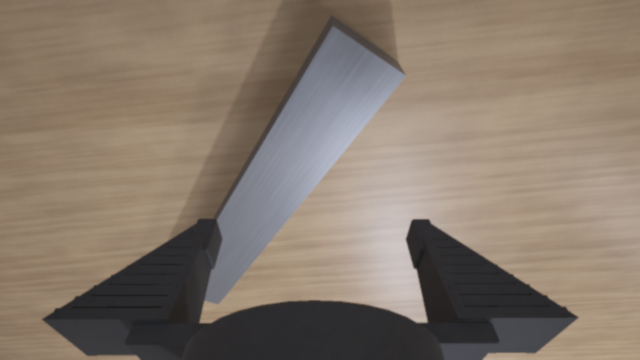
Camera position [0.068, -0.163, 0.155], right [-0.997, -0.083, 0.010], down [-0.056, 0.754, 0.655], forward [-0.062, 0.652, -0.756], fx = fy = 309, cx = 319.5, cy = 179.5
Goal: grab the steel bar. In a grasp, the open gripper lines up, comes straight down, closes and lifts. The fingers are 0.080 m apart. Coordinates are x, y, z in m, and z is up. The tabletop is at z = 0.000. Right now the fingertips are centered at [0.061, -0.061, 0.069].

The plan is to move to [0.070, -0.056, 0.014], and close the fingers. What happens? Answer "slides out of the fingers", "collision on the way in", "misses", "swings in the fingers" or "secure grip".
slides out of the fingers
